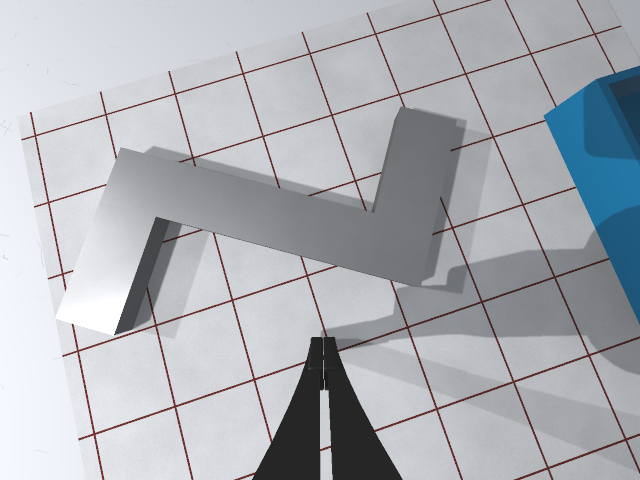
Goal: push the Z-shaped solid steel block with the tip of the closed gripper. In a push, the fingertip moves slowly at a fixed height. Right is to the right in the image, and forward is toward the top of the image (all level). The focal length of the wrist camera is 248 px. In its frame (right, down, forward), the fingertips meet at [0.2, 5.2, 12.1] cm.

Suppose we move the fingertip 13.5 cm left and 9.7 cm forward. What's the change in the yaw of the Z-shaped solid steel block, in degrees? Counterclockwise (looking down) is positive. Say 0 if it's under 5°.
-19
